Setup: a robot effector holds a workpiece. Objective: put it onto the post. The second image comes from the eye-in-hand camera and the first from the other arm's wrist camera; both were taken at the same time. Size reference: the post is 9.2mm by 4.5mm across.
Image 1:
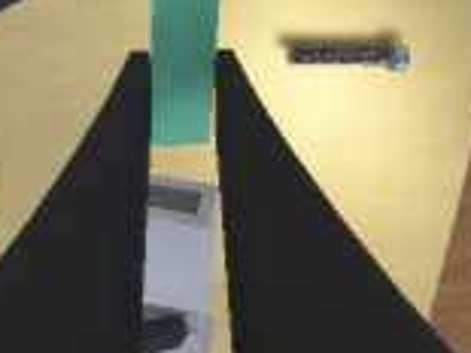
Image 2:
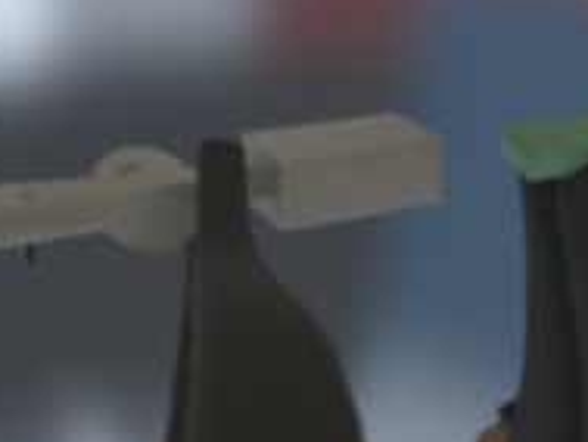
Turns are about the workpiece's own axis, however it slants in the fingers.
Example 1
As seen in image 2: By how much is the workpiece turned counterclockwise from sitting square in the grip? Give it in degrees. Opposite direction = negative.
17
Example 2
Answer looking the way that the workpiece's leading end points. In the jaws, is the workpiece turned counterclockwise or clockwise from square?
Counterclockwise
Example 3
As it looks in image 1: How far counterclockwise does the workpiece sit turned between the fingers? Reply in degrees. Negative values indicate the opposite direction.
-17
